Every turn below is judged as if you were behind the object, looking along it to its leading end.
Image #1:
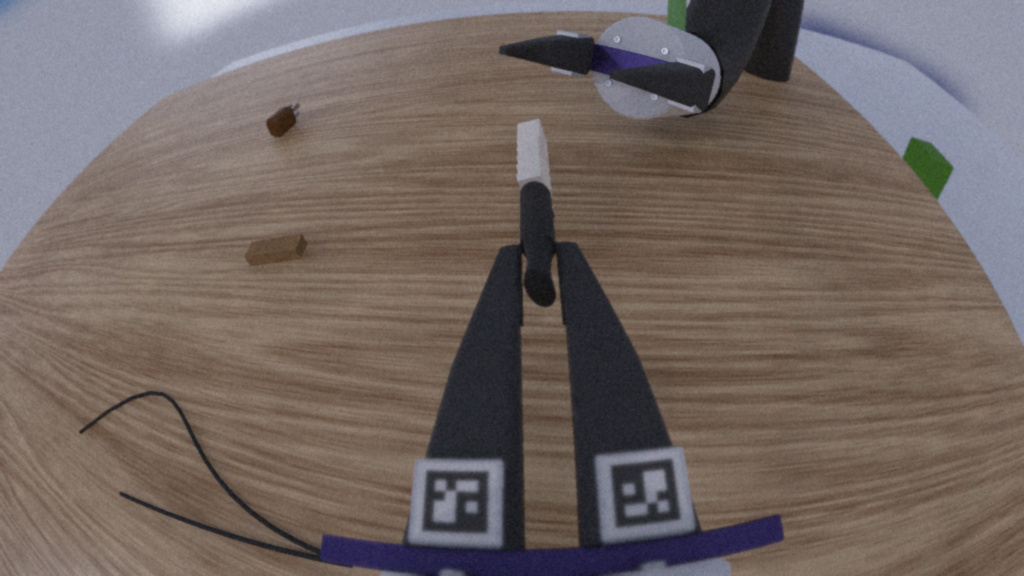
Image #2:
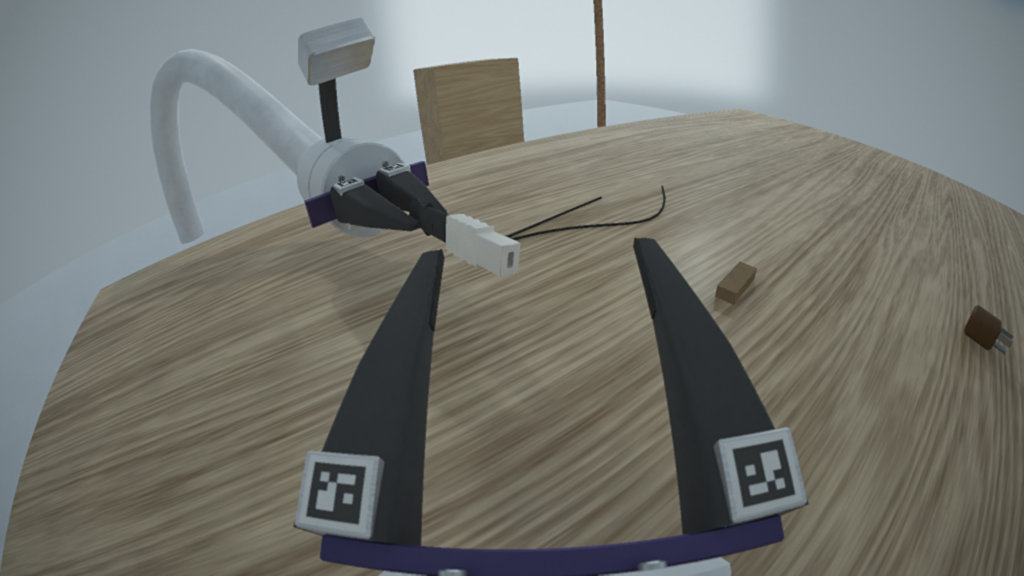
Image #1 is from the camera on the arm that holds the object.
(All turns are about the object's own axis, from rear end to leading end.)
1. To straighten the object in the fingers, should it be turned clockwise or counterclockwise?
clockwise
